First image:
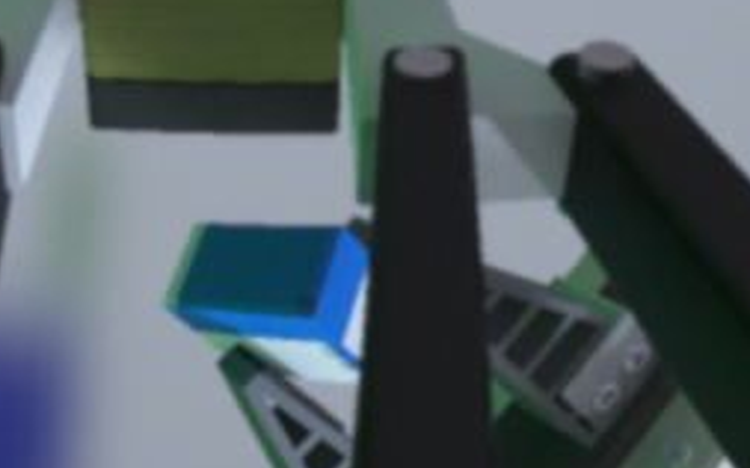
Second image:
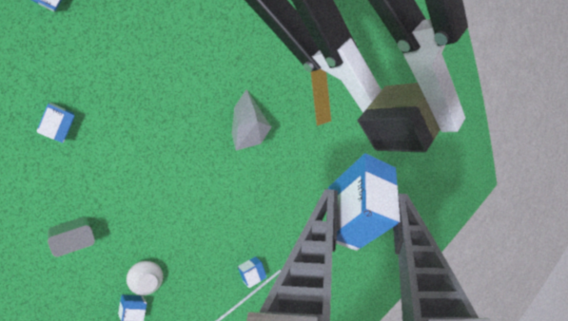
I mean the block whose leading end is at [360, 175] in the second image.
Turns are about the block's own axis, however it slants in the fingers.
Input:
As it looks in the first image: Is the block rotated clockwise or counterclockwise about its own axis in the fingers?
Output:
Counterclockwise

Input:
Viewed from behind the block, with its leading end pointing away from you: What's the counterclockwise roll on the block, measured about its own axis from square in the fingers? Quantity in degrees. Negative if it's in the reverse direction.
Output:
-29.9

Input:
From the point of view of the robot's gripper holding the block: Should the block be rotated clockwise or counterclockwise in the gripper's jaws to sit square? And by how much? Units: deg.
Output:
29.9° counterclockwise

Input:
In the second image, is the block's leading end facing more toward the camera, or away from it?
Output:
Away

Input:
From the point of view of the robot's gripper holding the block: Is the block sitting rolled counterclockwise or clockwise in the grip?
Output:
Clockwise
